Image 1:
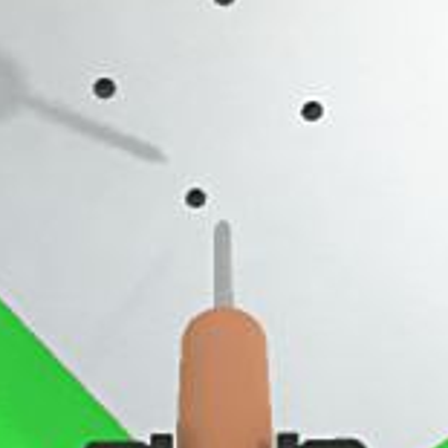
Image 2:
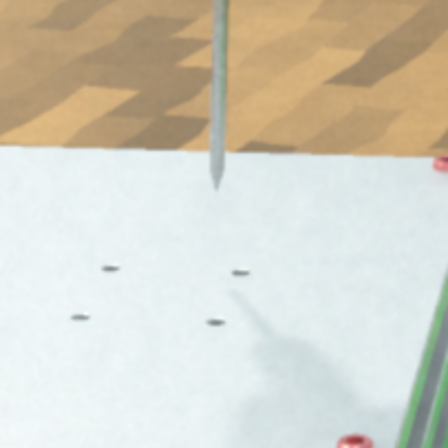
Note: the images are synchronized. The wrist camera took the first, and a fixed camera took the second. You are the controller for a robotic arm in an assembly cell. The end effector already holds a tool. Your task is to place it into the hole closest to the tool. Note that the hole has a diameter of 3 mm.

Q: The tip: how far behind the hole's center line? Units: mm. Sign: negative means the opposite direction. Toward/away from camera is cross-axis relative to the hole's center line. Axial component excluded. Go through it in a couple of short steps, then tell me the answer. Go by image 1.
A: Image 1: tip at (223, 219), hole at (195, 198)
Image 2: tip at (216, 191), hole at (240, 272)
Let g be the gap along the axis, d the offset away from image 1's camera, and s the offset to the right in image 1
s ≈ 3.0 mm
In image 1 it looks 3.7 mm out along the axis: 0.39 g + 0.92 d - 0.02 s = 3.7
In image 2 it looks 12.9 mm out along the axis: 0.94 g + 0.29 d + 0.2 s = 12.9
Solving: g = 13.6 mm, d = -1.7 mm
Answer: -1.7
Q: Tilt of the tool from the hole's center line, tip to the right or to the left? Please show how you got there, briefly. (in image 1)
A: Tip at (223, 219)
50 mm back along its center line: (224, 387)
If it were straight, that would be at (272, 394)
The difference has a component of 44.9 px to the left
At about 8.98 px/mm, that's 44.9 / 8.98 = 5.0 mm
Its back end leans asin(5.0 / 50) = 6° that way, so its tip points to the right
Answer: Right
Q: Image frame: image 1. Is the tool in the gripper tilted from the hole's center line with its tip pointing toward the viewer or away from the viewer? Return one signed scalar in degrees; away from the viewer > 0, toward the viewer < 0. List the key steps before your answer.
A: Tip at (223, 219)
50 mm back along its center line: (224, 387)
If it were straight, that would be at (272, 394)
The difference has a component of 17.6 px toward the viewer
At about 7.77 px/mm, that's 17.6 / 7.77 = 2.3 mm
Its back end leans asin(2.3 / 50) = 3° that way, so its tip points away from the viewer
Answer: 3
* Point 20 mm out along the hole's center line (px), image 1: (209, 254)
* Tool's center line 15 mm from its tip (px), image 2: (218, 102)
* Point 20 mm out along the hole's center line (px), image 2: (236, 152)
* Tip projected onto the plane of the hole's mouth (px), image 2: (219, 272)
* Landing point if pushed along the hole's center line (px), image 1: (212, 183)
